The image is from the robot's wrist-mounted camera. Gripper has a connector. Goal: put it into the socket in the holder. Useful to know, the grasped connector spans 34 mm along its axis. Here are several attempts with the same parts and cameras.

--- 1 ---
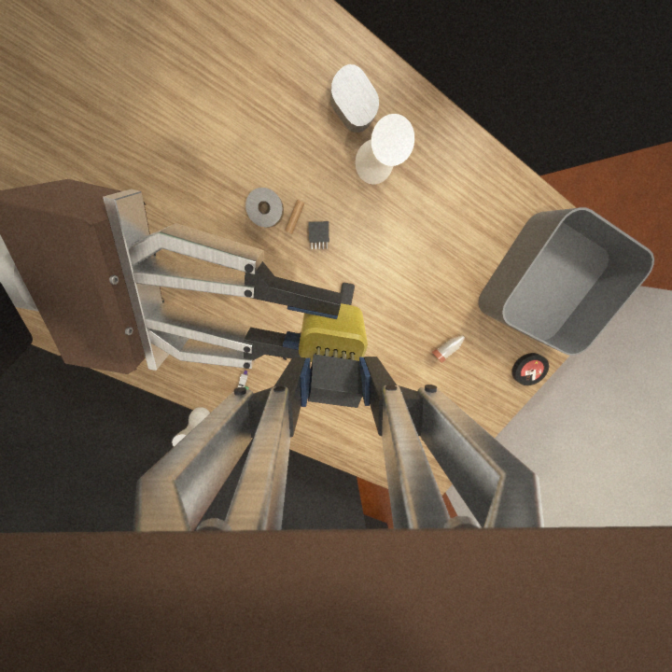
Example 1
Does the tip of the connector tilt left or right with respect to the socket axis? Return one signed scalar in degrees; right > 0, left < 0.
0

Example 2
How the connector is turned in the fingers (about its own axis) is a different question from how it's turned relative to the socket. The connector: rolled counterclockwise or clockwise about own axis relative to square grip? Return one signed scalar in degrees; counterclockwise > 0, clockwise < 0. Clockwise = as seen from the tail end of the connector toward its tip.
-12

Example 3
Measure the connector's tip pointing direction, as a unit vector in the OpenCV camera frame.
[0.00, -0.62, 0.79]

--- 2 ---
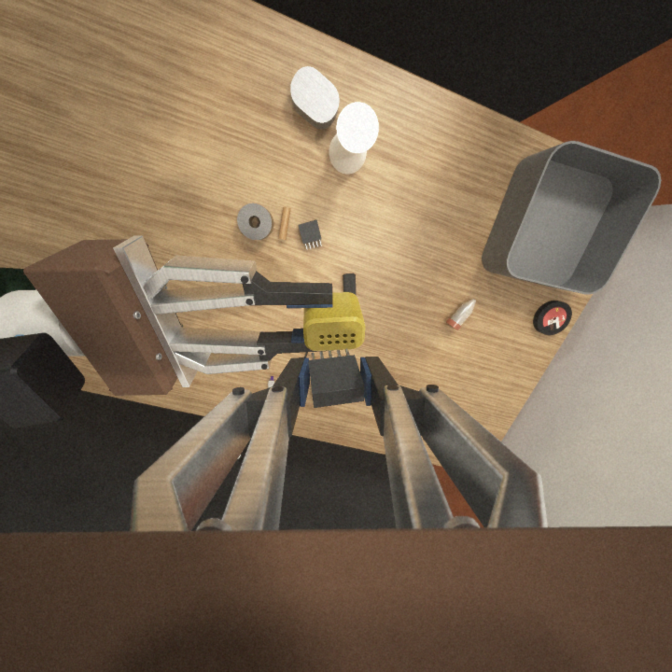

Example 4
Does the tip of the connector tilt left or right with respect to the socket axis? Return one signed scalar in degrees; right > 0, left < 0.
-4

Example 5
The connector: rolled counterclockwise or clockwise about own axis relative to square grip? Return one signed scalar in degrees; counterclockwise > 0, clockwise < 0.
1

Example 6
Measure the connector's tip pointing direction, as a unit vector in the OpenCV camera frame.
[-0.14, -0.61, 0.78]

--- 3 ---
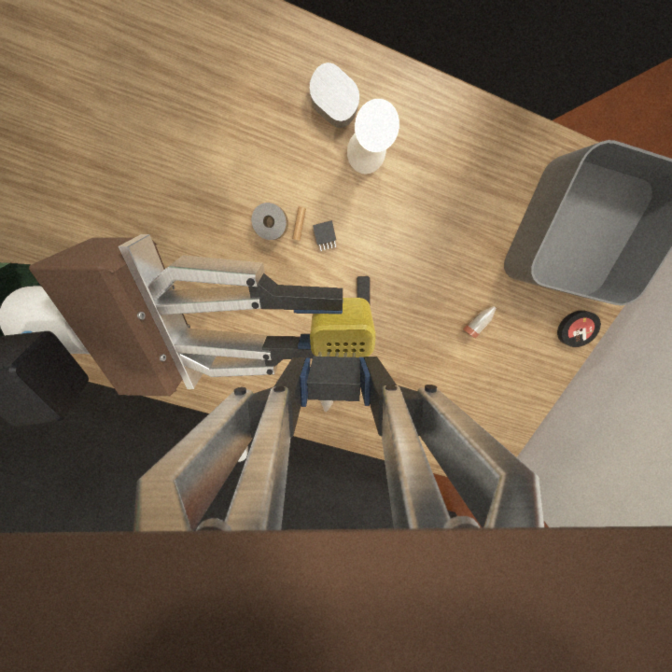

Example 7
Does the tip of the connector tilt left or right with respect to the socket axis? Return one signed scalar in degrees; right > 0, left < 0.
3

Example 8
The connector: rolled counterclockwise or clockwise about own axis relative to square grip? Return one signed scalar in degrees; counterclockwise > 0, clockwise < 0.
0

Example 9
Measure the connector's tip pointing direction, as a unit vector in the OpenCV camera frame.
[0.07, -0.48, 0.88]

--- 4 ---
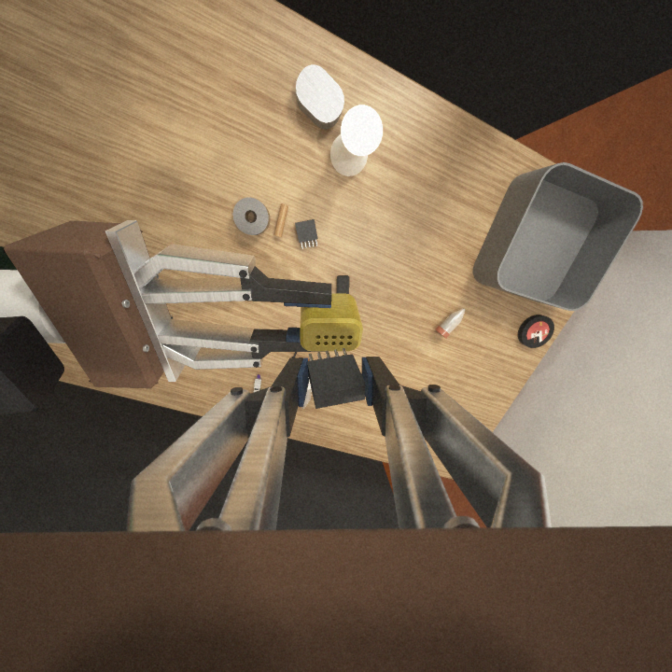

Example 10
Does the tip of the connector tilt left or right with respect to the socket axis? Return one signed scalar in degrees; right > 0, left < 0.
-8

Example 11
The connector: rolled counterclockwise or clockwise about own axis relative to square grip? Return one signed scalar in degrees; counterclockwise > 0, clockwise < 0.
0

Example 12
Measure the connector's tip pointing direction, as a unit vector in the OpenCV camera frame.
[-0.22, -0.60, 0.77]

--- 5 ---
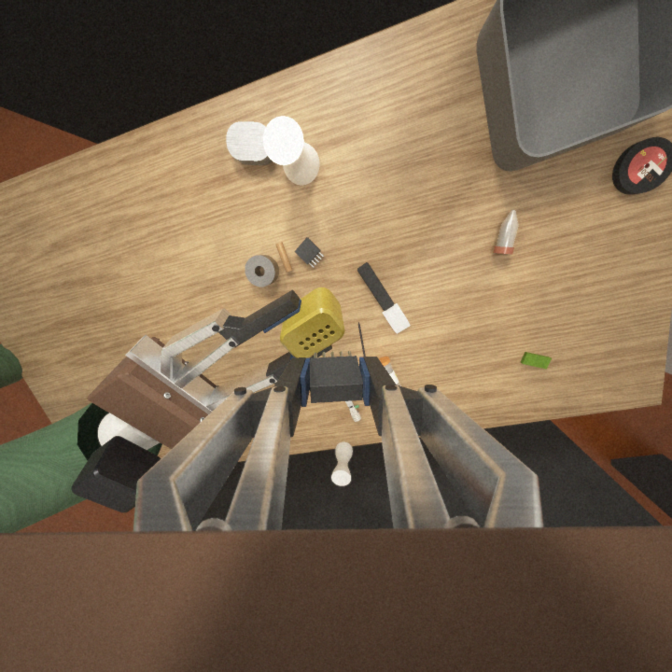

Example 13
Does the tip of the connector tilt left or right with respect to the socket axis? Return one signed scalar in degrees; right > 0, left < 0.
0

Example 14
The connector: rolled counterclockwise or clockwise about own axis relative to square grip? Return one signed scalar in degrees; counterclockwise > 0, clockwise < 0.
0

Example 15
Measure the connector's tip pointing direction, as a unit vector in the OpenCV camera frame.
[-0.06, -0.51, 0.86]

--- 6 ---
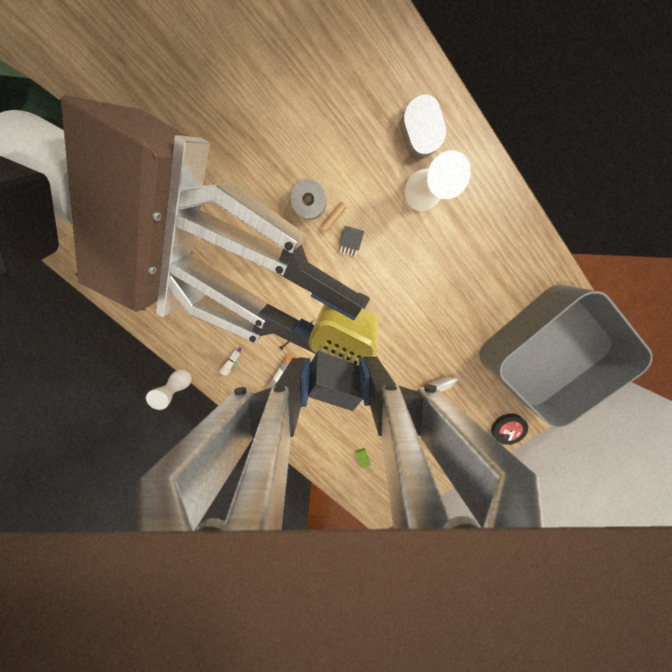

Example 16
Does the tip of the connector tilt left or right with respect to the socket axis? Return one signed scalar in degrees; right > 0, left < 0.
-9

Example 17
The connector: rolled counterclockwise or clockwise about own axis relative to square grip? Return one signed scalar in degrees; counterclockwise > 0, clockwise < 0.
-27

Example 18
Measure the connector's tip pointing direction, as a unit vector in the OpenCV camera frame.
[0.00, -0.62, 0.79]
